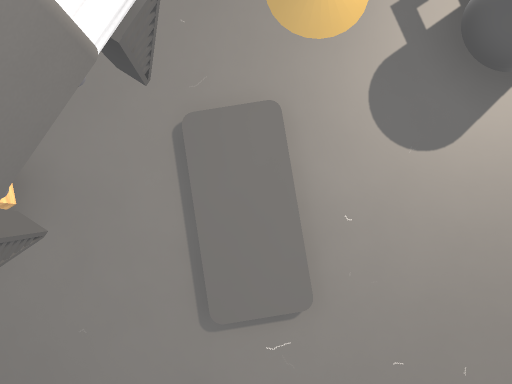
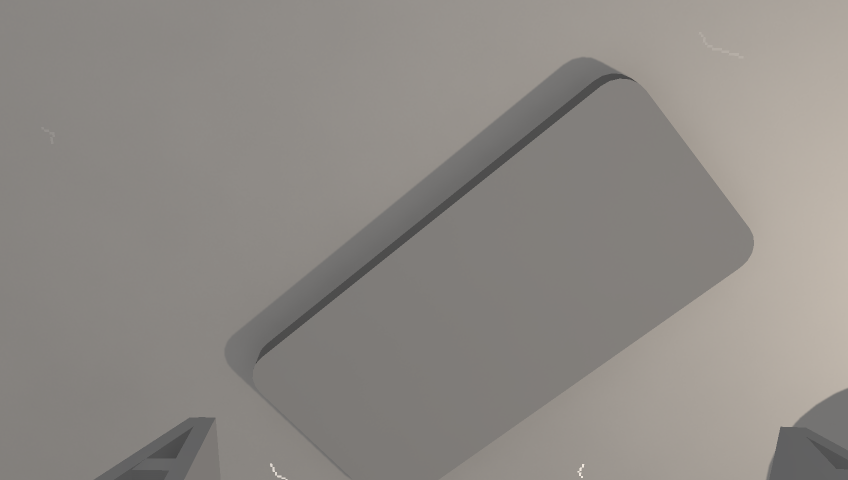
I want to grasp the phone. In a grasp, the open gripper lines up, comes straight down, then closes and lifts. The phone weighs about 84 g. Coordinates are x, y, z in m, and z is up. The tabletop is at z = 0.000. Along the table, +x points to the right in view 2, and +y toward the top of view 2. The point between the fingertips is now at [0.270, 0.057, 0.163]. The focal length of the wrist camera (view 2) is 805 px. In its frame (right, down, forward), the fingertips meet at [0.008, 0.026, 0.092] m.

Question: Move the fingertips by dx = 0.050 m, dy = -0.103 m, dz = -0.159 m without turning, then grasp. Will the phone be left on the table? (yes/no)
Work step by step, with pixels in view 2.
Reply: Open fingertips: [498, 429] and [681, 432]
Their height above the table: 0.005 m
Way in: a finger hits the phone at [501, 420].
Answer: yes

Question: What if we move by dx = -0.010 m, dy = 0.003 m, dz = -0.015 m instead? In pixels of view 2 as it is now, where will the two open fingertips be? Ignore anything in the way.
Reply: [167, 377] and [650, 385]

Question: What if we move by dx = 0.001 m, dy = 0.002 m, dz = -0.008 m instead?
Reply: [239, 416] and [753, 425]

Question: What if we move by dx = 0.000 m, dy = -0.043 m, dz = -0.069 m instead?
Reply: [313, 435] and [607, 440]
